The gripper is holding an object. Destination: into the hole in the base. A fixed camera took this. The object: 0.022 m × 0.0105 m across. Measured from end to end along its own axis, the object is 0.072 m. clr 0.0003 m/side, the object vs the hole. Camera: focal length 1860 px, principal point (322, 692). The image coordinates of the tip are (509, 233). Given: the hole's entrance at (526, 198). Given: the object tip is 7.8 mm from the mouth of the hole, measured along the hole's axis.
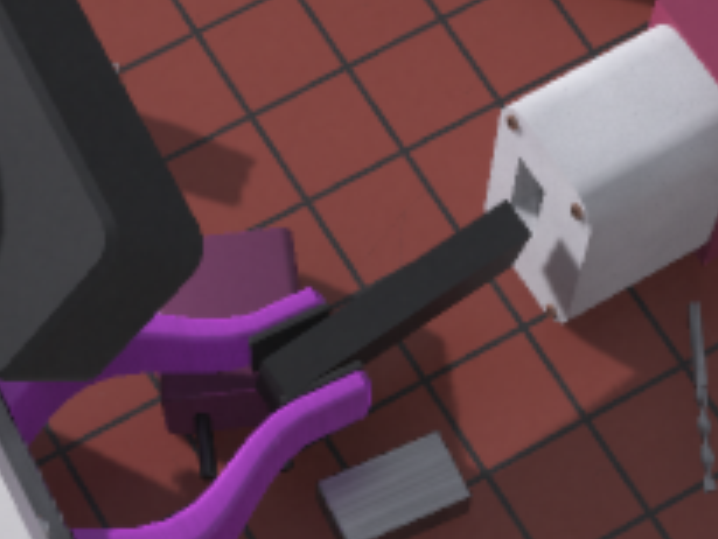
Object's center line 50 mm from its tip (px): (345, 342)
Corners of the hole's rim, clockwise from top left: (519, 156), (544, 191), (534, 239), (510, 205)
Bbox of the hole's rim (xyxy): [510, 156, 544, 239]
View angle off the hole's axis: 69°
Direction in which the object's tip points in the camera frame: [0.81, -0.57, 0.16]
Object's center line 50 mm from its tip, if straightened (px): (335, 328)
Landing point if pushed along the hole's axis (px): (536, 218)

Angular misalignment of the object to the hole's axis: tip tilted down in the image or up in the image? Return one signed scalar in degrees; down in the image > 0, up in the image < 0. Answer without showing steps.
-5

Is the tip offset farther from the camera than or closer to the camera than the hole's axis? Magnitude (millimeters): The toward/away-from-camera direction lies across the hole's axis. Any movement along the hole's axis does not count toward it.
Unclear from this view: probably between 6.0 mm closer and 5.0 mm farther. A closer look or another angle would help.

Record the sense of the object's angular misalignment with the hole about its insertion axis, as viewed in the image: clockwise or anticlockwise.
clockwise

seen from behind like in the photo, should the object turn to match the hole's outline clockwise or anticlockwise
anticlockwise

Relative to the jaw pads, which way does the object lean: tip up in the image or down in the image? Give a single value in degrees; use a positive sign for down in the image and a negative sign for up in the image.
-9

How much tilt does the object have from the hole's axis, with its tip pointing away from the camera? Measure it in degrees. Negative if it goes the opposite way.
2

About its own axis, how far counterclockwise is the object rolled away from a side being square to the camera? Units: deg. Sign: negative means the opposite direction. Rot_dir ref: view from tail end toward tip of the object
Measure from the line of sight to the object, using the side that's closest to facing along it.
11

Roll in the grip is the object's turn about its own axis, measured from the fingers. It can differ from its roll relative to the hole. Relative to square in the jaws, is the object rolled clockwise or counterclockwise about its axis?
Clockwise
